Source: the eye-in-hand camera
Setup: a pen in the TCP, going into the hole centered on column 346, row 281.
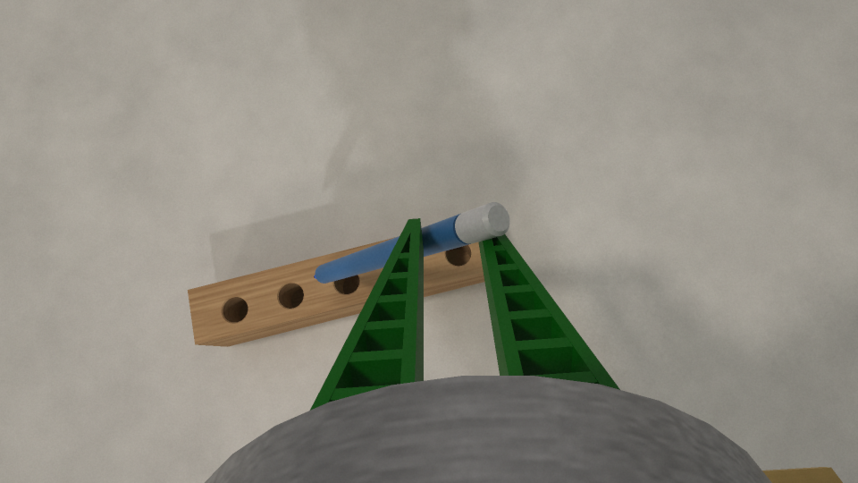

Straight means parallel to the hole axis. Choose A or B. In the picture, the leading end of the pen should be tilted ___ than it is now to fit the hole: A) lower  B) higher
A
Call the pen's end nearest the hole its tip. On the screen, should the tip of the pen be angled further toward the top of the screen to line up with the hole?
No
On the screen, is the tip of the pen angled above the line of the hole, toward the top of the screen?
Yes
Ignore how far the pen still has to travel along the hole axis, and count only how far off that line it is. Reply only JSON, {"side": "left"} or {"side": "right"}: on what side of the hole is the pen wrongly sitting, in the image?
{"side": "left"}
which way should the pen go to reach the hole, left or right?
right
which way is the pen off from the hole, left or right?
left
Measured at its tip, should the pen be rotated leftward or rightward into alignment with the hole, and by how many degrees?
Rightward, 33.6°
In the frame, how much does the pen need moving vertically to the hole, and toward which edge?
1 mm, toward the top edge
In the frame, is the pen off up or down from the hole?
down
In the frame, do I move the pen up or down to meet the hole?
up
